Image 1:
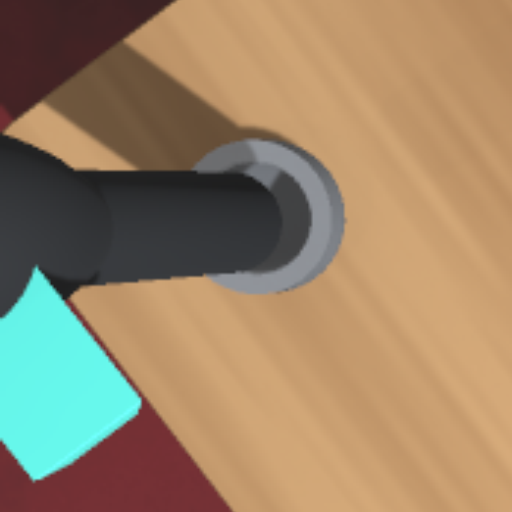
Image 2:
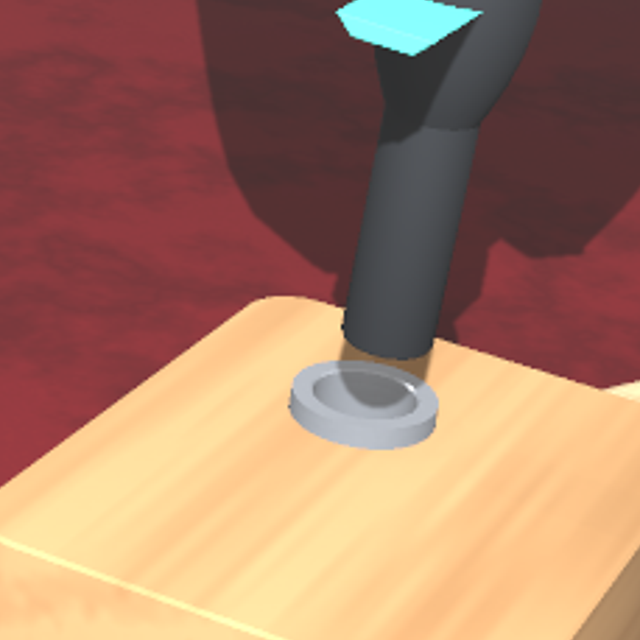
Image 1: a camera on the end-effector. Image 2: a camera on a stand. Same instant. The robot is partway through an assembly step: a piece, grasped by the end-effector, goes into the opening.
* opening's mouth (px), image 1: (254, 217)
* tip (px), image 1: (233, 222)
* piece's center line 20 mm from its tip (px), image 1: (60, 228)
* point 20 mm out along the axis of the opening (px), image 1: (85, 229)
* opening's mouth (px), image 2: (365, 393)
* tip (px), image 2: (386, 338)
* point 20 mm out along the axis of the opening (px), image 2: (399, 178)
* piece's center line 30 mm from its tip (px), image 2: (455, 4)
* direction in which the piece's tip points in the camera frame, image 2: [-0.20, 0.90, 0.38]
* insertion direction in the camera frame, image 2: [-0.16, 0.92, 0.37]
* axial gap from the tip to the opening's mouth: 6.2 mm
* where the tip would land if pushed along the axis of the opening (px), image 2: (376, 404)
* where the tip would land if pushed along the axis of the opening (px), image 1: (279, 218)
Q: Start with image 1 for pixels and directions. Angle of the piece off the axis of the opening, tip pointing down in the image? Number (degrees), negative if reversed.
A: 1.3
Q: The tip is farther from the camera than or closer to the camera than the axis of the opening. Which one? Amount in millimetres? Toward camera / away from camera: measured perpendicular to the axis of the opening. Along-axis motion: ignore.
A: closer, 2.0 mm
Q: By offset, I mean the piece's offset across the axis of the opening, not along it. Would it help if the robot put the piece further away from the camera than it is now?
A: Yes
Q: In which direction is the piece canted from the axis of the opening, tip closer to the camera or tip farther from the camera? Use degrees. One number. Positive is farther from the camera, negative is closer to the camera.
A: 1.9
